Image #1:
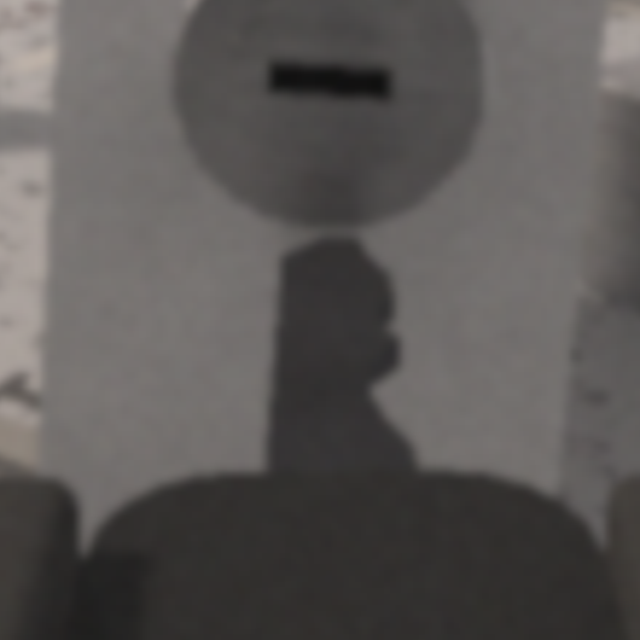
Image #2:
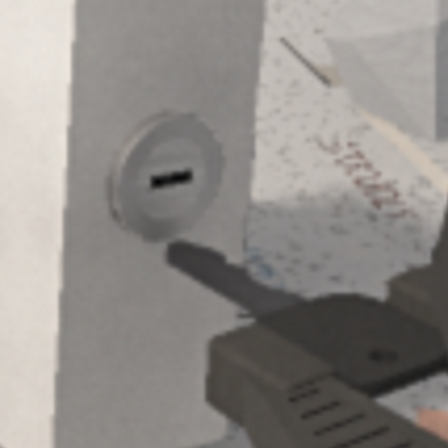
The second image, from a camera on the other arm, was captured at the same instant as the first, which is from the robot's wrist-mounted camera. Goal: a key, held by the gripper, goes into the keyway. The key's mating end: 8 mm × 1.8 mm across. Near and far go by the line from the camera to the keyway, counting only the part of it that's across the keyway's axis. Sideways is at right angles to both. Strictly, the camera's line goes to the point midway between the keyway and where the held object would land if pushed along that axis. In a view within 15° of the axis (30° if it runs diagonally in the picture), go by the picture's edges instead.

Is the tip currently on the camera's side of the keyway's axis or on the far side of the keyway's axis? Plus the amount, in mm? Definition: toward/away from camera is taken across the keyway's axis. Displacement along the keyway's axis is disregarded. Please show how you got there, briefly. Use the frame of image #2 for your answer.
Image #2: tip at (174, 245), keyway at (171, 179)
Image #1: tip at (340, 248), keyway at (330, 80)
Let g be the gap along the axis, d the offset away from image #2's camera, and s the offset downward in image #2
s ≈ 9.3 mm
In image #2 it looks 5.5 mm out along the axis: 0.67 g + 0.74 d - 0.02 s = 5.5
In image #1 it looks 0.8 mm across the axis (right is positive): 0.82 d - 0.58 s = 0.8
Solving: g = 0.1 mm, d = 7.6 mm
=> 7.6 mm to the far side
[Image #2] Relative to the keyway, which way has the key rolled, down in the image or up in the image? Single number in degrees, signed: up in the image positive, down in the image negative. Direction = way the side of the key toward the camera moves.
-5
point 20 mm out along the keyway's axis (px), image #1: (329, 194)
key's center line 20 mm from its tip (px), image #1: (341, 398)
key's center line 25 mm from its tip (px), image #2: (272, 302)
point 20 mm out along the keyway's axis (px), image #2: (250, 220)
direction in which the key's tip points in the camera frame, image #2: [-0.49, -0.32, 0.81]
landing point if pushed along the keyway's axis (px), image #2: (173, 245)
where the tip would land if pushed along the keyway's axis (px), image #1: (340, 247)
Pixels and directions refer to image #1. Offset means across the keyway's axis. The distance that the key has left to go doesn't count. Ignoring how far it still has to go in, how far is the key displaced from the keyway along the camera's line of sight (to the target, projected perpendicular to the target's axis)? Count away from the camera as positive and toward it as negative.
+12.0 mm
